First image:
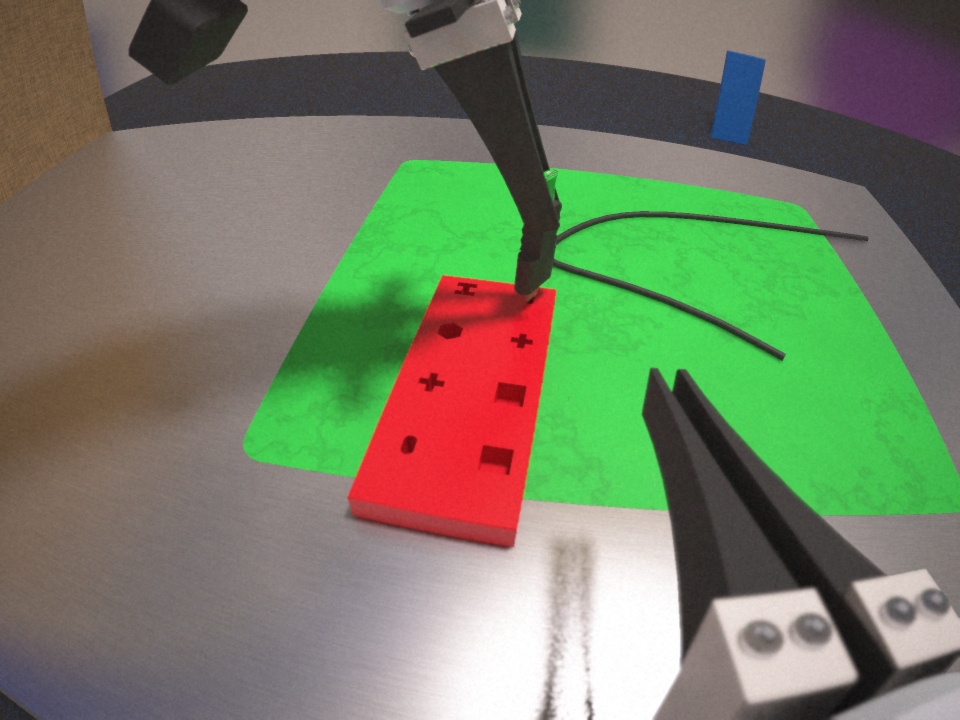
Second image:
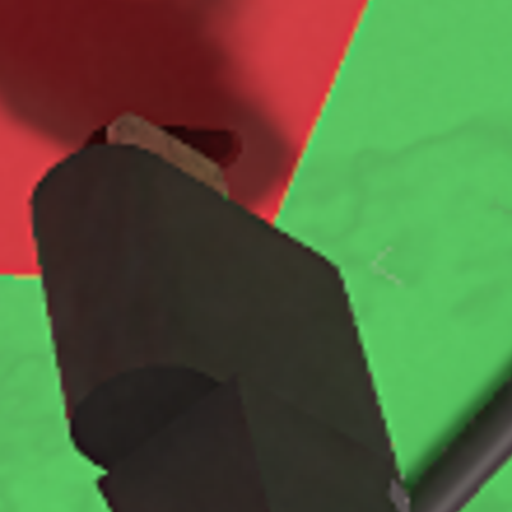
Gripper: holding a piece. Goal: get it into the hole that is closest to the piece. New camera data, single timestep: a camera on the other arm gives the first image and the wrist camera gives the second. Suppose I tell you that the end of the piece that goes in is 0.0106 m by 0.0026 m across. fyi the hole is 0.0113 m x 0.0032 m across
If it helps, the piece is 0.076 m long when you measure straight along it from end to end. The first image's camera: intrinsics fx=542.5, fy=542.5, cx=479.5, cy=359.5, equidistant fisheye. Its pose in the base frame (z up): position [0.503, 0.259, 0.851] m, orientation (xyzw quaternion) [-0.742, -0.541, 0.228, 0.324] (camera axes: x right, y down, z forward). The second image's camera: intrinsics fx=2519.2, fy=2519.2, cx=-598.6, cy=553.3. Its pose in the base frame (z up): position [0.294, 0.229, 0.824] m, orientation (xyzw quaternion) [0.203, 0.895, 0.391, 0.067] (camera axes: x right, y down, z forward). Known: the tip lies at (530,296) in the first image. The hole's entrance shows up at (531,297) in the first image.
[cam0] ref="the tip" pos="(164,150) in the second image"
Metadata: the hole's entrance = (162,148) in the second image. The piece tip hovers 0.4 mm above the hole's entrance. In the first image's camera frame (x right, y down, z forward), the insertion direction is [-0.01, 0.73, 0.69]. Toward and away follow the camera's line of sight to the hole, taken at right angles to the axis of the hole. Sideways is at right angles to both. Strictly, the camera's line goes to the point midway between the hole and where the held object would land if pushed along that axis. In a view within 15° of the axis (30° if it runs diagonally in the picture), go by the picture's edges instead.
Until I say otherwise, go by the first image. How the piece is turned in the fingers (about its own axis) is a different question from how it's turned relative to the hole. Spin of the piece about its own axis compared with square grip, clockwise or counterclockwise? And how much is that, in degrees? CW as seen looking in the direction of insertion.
32° clockwise
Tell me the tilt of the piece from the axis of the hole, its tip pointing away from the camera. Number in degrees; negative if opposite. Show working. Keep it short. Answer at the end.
Tip at (530,296)
50 mm back along its center line: (541,220)
If it were straight, that would be at (537,216)
The difference has a component of 3.8 px closer to the camera
At about 0.95 px/mm, that's 3.8 / 0.95 = 4.0 mm
Its rear end leans asin(4.0 / 50) = 5° that way, so its tip points farther from the camera
Answer: 5
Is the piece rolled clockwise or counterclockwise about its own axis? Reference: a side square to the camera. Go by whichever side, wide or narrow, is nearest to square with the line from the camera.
clockwise
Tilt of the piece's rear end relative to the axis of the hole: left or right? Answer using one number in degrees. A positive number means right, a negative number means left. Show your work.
Tip at (530,296)
50 mm back along its center line: (541,220)
If it were straight, that would be at (537,216)
The difference has a component of 4.3 px right
At about 2.04 px/mm, that's 4.3 / 2.04 = 2.1 mm
Its rear end leans asin(2.1 / 50) = 2° that way, so its tip points left
Answer: 2
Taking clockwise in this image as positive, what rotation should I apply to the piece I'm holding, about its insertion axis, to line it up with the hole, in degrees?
-28°
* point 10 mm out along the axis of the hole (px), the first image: (532,282)
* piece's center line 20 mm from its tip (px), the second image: (209,336)
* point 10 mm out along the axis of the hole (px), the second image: (196,233)
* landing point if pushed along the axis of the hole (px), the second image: (163,146)
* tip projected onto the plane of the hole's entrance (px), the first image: (530,297)
